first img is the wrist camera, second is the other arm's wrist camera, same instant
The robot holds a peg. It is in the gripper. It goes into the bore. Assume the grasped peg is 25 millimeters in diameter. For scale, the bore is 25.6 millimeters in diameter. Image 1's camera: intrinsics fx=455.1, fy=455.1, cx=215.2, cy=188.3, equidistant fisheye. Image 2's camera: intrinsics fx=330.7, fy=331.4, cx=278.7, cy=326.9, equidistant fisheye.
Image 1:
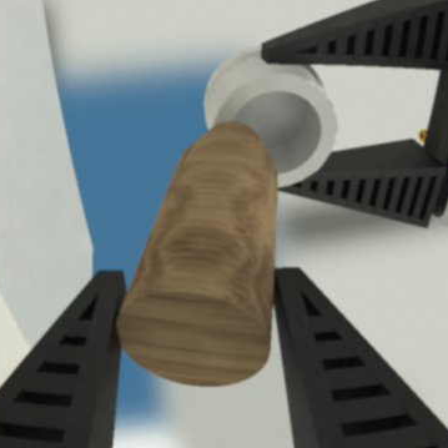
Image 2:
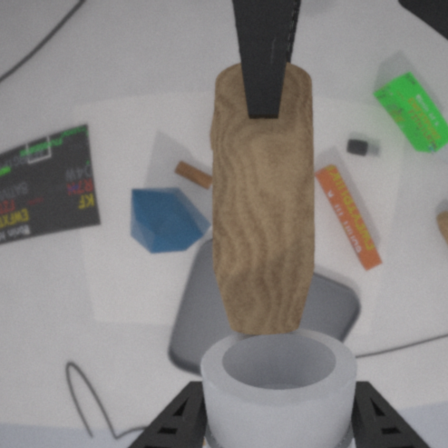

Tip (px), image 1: [232, 150]
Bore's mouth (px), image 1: [276, 134]
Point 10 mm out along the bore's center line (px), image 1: [282, 152]
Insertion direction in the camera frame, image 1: [-0.05, -0.55, 0.84]
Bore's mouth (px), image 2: [279, 357]
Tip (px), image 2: [264, 326]
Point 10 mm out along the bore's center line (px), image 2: [279, 315]
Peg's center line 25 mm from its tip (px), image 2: [263, 226]
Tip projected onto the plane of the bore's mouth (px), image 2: [264, 334]
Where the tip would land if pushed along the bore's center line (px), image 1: [231, 146]
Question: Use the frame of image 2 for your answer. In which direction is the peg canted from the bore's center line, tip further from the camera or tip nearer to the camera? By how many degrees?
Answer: Nearer, 10 degrees
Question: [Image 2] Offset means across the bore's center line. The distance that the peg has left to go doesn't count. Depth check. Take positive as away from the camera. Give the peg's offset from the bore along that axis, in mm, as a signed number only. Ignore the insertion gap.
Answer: +12.2
